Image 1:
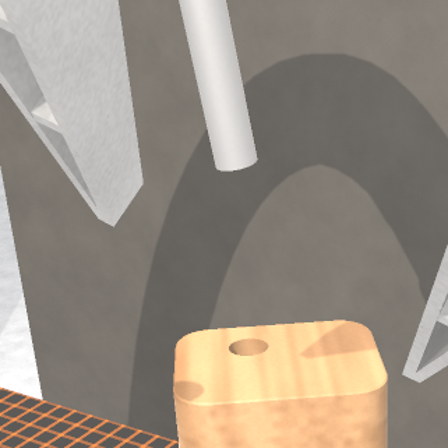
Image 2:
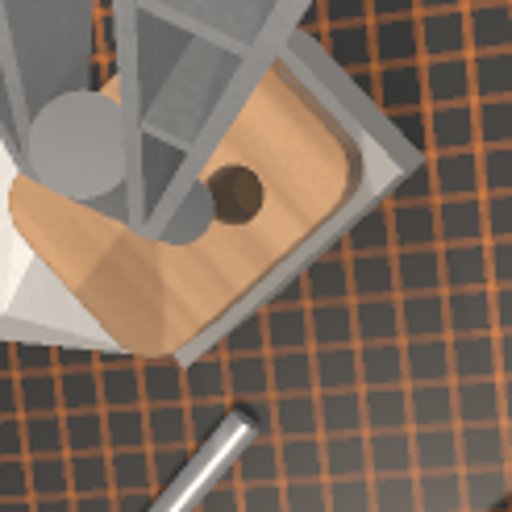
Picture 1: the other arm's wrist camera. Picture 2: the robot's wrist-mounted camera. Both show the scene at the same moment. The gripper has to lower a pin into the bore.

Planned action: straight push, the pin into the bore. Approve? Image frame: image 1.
No. Swing the pin's tail end 8° to the right and 3° further from the camera, pivoting on its leading end. Then push it straight in.
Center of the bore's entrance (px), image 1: [248, 347]
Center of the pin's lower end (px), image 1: [236, 163]
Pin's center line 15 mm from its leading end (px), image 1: [220, 88]
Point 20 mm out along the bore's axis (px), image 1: [242, 261]
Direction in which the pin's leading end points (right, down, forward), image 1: [0.18, 0.84, 0.51]
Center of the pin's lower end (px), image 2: [178, 209]
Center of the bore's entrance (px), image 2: [233, 195]
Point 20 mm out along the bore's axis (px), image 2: [209, 200]
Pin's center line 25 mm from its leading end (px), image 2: [146, 188]
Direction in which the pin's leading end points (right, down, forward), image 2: [0.17, 0.00, 0.98]
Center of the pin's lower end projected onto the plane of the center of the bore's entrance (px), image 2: [233, 195]
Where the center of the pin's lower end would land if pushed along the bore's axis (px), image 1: [248, 346]
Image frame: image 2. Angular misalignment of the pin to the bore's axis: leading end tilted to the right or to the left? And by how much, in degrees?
Left, 4°
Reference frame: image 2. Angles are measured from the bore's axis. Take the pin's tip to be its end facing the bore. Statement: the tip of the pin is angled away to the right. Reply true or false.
false
